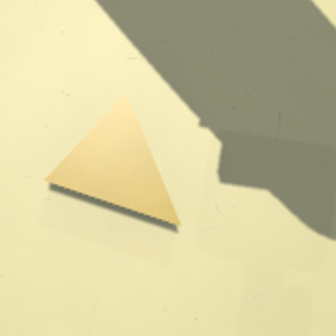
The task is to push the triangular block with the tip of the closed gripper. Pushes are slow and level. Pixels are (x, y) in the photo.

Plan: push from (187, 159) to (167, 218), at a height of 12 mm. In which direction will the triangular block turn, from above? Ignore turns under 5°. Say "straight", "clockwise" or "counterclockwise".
clockwise
